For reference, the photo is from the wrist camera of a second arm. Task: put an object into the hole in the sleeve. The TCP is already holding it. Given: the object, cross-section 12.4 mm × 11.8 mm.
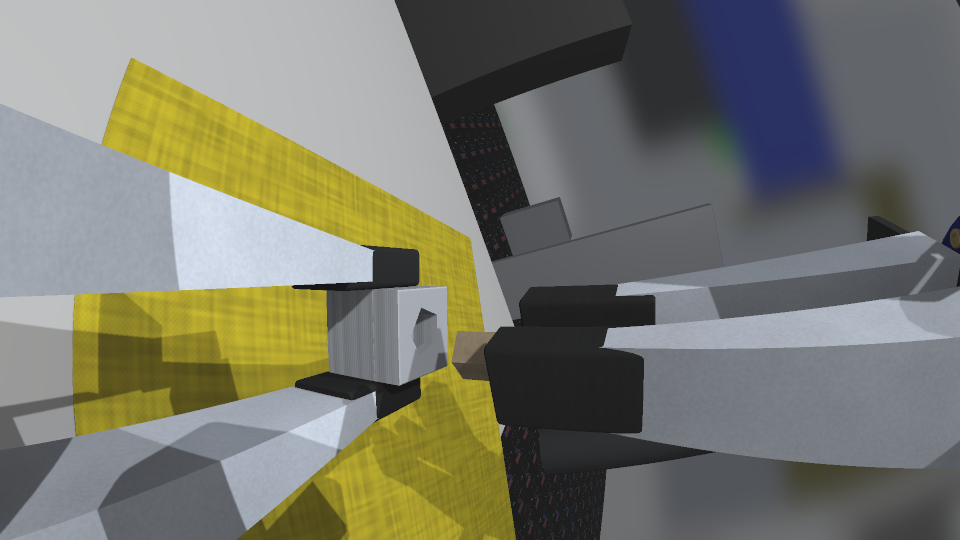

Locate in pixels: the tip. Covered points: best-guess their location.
(463, 352)
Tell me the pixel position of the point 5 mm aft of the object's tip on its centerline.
(482, 353)
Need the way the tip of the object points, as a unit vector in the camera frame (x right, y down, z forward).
[-0.90, 0.04, 0.43]
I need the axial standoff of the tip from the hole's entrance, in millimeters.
11
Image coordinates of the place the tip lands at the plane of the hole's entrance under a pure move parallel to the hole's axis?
(426, 348)
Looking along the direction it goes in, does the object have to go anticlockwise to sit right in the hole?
No
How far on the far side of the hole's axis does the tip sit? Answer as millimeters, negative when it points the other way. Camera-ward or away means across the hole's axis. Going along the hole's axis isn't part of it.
1
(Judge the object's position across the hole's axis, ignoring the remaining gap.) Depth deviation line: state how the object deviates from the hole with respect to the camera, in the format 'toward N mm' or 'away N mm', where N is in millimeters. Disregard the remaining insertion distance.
away 1 mm
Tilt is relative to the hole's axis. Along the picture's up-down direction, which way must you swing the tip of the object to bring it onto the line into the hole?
Upward
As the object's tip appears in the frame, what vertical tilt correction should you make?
Tip tilted up
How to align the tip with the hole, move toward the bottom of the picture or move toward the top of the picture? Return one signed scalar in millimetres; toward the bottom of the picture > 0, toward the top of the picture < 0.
-4
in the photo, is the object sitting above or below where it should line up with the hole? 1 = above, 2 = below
2
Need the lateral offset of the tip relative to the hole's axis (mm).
4
